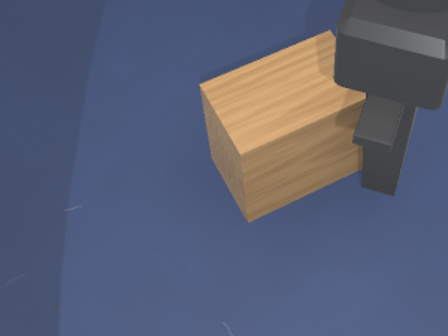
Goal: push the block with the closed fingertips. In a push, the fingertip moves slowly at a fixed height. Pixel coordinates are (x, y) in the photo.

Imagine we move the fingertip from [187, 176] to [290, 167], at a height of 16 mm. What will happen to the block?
It slides, and turns counterclockwise by about 20° (seen from above).

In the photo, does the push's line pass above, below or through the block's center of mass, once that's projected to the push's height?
Below it
